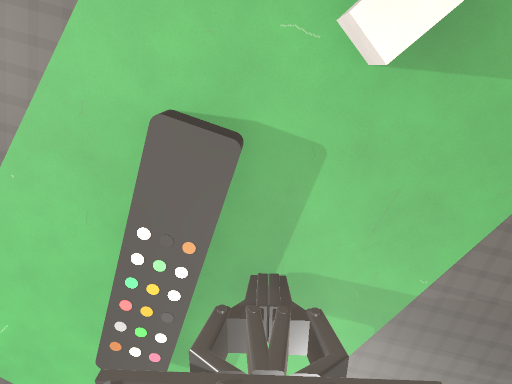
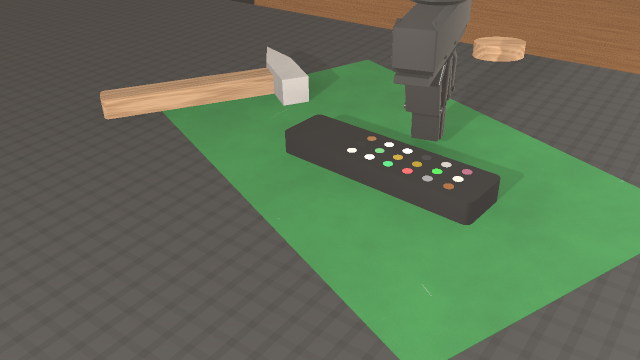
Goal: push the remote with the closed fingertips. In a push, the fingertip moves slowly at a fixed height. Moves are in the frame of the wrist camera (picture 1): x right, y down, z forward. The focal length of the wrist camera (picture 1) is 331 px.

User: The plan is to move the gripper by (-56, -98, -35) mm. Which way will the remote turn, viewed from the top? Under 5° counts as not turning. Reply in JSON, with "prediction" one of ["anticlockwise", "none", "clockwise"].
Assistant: {"prediction": "anticlockwise"}

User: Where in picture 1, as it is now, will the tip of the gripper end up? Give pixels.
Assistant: (152, 104)

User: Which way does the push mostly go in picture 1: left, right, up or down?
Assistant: up

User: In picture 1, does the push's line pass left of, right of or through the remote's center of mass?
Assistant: Right of it
